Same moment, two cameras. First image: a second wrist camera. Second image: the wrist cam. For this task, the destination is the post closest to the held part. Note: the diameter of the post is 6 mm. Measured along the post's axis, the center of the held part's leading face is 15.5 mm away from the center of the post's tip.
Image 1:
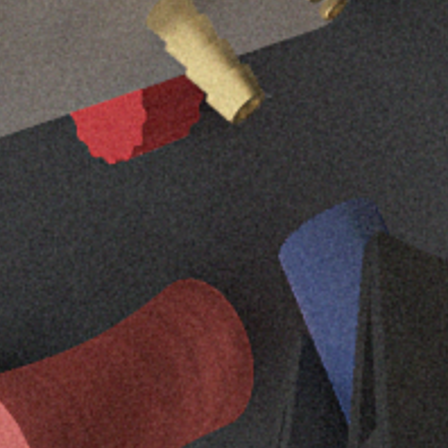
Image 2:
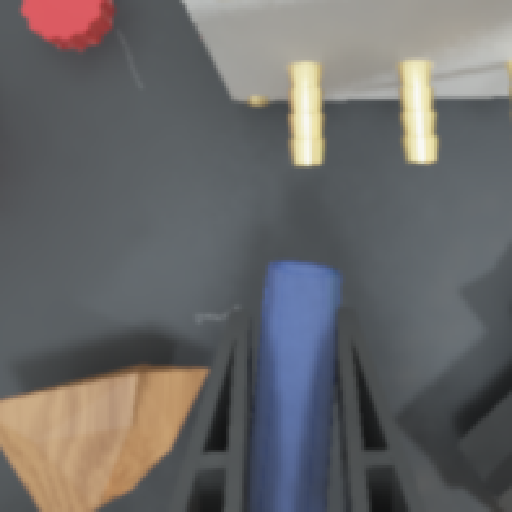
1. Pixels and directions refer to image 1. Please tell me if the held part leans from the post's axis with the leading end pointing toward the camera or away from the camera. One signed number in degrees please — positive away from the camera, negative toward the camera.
+6

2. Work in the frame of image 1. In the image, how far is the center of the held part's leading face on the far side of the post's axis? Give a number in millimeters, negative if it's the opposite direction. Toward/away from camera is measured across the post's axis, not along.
0

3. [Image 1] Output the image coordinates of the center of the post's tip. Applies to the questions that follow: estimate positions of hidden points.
(248, 108)

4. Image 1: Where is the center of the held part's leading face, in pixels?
(326, 228)

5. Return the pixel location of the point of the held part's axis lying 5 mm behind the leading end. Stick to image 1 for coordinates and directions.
(347, 274)

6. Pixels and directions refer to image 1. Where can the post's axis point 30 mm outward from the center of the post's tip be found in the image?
(431, 334)

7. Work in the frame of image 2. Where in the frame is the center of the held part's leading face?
(304, 269)

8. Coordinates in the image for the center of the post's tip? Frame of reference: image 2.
(307, 163)

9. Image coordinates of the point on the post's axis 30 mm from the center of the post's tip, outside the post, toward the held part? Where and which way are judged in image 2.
(313, 375)

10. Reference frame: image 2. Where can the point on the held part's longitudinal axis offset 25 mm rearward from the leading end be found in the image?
(287, 465)

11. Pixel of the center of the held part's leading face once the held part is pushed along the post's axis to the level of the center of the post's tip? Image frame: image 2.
(302, 163)

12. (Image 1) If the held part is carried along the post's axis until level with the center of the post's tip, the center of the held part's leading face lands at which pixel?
(237, 117)

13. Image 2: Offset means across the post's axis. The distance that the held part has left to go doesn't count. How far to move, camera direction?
1 mm away from the camera.

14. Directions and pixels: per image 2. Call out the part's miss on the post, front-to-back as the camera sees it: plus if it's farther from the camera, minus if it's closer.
-1 mm

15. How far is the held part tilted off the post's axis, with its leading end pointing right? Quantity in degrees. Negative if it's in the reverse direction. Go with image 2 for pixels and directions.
+7
